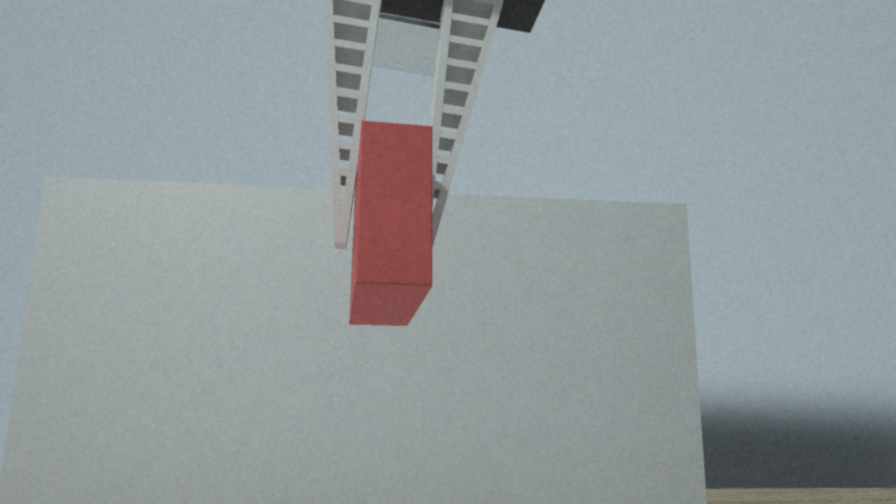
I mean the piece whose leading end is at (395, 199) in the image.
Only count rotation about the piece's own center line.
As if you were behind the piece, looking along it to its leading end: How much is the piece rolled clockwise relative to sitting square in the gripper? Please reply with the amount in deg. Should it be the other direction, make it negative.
5
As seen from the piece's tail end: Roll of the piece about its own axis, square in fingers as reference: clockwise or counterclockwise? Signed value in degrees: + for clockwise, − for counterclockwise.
5
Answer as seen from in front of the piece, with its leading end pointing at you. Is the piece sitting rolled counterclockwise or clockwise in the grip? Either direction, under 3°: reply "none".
Counterclockwise
